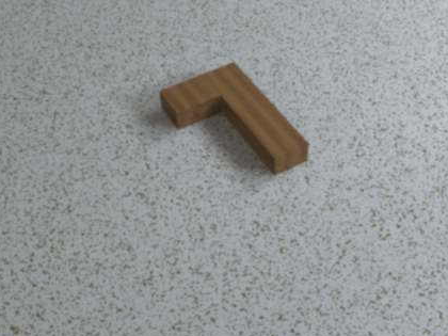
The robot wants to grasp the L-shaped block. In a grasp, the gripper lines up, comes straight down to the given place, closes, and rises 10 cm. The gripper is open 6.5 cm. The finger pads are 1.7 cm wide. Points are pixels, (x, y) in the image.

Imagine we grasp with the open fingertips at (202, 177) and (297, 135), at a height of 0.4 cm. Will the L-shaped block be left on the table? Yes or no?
No
